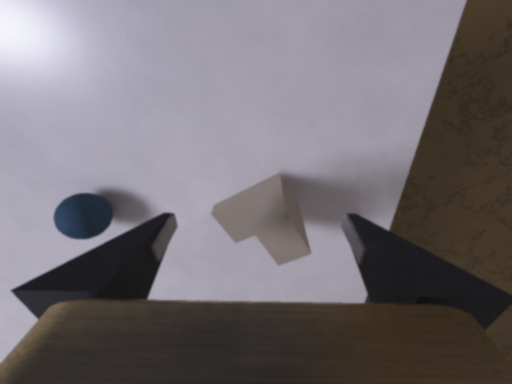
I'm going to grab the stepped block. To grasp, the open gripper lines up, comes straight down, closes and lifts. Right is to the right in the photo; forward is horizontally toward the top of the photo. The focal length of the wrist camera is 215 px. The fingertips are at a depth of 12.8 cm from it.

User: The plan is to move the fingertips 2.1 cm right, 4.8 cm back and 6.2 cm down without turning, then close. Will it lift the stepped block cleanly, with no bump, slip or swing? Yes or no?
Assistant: Yes
